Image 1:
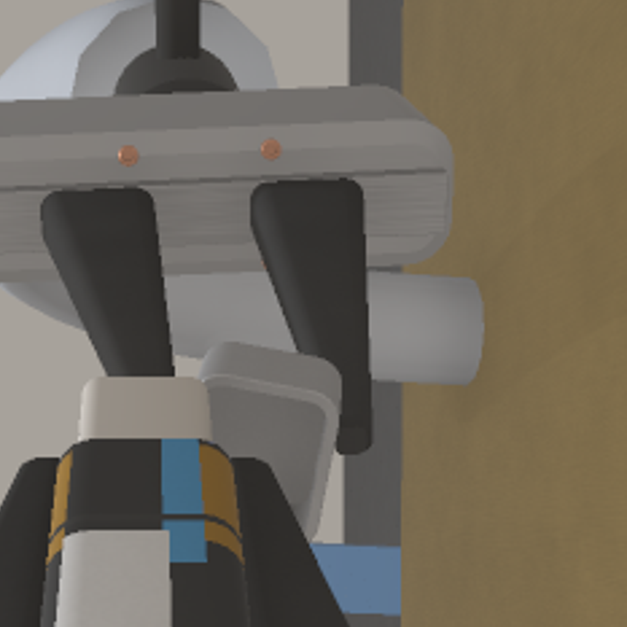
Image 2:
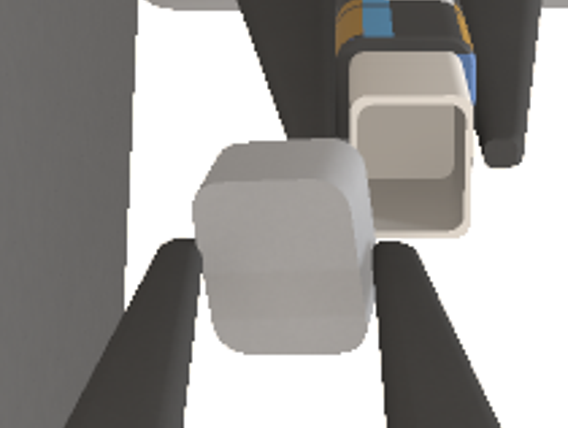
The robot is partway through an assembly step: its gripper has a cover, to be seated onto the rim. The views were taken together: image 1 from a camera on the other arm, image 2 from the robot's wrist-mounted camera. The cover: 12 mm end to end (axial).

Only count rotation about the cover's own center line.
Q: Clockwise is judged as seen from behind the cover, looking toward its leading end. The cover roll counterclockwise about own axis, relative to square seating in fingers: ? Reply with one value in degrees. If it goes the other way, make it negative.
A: 9.4
